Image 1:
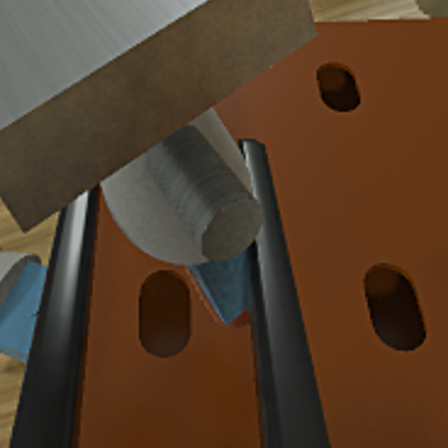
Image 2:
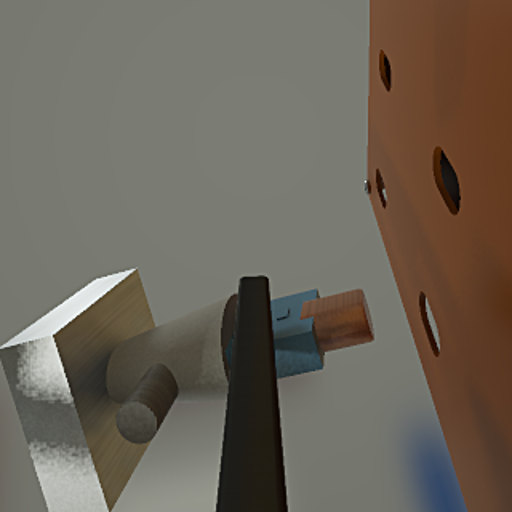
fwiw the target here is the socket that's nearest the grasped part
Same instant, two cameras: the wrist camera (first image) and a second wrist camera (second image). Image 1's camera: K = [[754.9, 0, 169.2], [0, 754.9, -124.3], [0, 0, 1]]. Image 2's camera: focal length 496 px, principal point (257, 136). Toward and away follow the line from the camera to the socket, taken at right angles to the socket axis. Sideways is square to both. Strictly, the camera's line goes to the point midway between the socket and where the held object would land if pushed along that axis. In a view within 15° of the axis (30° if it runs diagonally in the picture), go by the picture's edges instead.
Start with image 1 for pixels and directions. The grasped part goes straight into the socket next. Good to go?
Not yet. Swing the grasped part's tail end 14 degrees to the right, pivoting on its tip. Turn it 29 degrees clockwise, as seen from its tail end. Shift the grasped part 11 mm to the left and 6 mm away from the viewer. Then slide it straight in.

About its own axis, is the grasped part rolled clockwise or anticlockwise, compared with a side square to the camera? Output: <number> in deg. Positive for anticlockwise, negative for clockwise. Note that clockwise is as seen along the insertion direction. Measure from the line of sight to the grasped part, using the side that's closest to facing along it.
+8

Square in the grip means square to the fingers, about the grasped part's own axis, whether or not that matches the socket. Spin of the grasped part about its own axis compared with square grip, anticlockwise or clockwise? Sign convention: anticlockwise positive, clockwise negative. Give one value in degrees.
+29
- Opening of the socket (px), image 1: (164, 311)
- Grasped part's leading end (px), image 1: (225, 288)
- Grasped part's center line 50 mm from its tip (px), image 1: (132, 90)
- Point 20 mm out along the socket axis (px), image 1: (158, 247)
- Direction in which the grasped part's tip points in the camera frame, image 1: [0.30, 0.82, 0.49]
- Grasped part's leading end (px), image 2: (368, 313)
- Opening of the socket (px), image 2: (428, 323)
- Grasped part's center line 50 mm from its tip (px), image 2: (166, 360)
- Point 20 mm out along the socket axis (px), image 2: (346, 328)
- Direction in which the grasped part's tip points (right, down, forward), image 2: [0.94, -0.29, -0.18]
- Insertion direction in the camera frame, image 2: [1.00, -0.09, -0.05]
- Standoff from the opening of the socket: 16 mm
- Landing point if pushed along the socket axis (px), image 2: (439, 308)
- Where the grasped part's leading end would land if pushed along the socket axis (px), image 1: (227, 338)

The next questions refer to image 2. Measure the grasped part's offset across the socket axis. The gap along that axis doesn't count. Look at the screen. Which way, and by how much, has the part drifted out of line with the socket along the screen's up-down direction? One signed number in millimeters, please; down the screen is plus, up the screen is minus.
-3 mm
